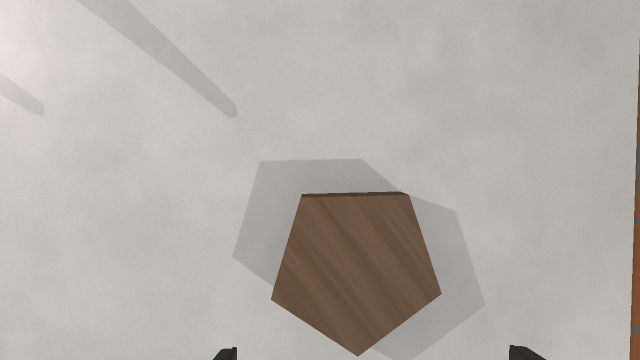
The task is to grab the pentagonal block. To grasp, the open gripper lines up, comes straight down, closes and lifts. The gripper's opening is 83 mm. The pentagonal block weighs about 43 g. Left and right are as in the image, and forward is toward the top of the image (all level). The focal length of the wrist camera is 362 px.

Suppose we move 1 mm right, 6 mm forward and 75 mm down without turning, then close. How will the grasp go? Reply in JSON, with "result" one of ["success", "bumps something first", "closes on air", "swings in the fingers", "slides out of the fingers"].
{"result": "success"}

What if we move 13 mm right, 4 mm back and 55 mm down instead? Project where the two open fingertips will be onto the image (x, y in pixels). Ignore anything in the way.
[290, 296] and [470, 295]

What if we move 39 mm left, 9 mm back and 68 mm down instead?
[183, 296] and [354, 295]

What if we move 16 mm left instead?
[182, 355] and [456, 353]

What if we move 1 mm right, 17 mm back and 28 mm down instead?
[255, 357] and [469, 355]

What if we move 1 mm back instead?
[237, 359] and [508, 356]
